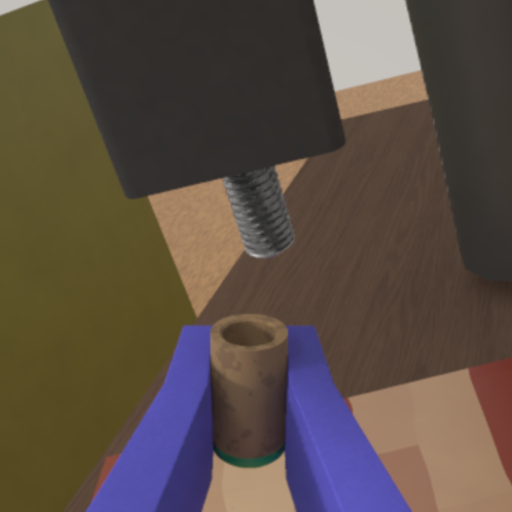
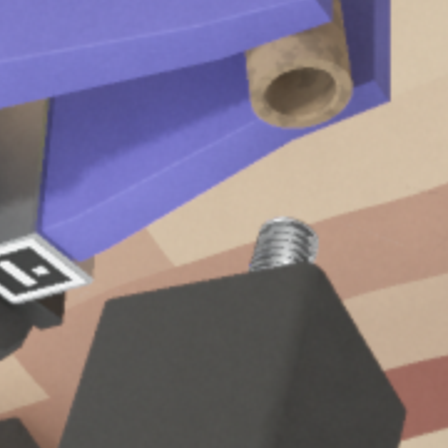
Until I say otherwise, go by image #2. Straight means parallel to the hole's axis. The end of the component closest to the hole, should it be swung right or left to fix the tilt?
It should be swung left.
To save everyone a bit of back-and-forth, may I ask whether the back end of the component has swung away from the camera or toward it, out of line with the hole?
Toward
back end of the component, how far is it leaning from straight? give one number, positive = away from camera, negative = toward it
-10.1°
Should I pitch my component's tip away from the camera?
No.
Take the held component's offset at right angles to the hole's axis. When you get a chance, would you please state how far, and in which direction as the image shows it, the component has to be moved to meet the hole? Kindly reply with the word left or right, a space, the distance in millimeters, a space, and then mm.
right 3.8 mm
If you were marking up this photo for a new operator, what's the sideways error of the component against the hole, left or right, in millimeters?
Left, 3.8 mm
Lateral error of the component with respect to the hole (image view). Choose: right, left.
Left
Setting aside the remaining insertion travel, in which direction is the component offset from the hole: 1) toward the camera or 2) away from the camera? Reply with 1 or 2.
2
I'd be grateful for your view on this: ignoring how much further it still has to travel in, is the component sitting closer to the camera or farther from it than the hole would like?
farther
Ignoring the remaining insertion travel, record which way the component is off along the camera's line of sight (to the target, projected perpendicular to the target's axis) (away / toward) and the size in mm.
Away, 5.0 mm
